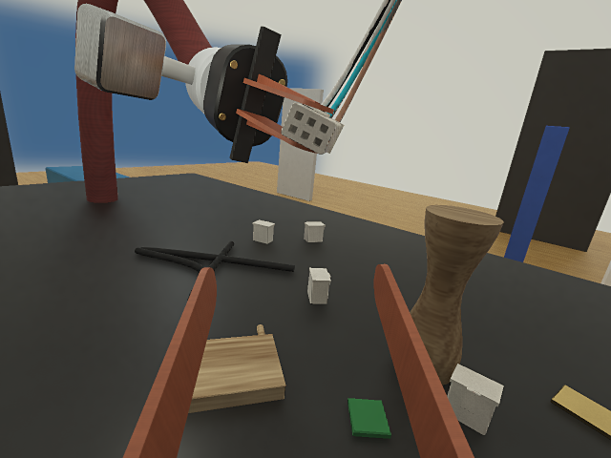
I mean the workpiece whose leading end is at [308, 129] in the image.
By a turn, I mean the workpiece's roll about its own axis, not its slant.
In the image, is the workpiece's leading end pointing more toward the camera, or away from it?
Toward
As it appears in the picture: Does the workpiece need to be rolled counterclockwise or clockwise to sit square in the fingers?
Counterclockwise
